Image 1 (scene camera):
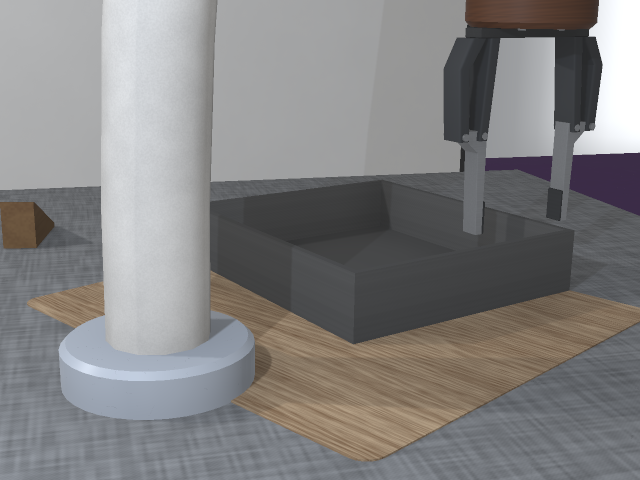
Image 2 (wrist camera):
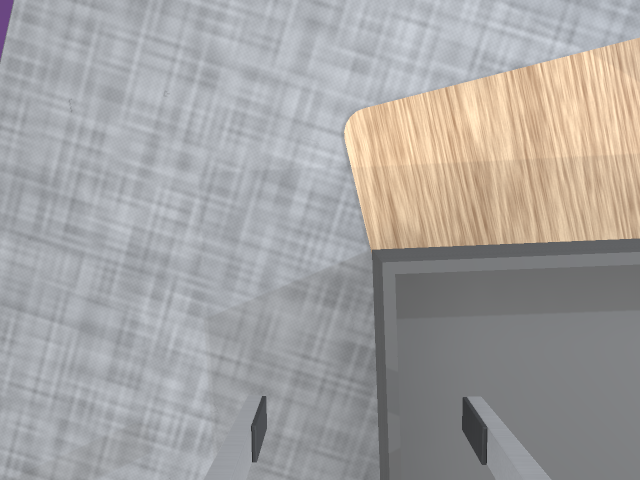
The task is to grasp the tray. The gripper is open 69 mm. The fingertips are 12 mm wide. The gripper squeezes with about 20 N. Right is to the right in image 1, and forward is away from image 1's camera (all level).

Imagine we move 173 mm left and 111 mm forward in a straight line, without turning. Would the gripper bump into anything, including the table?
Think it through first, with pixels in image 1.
Path of the gripper's tip: [515, 225] to [265, 188]
Height above the table: 29 mm to 29 mm
After 109 mm, a finger hits the tray at [416, 188].
Answer: Yes
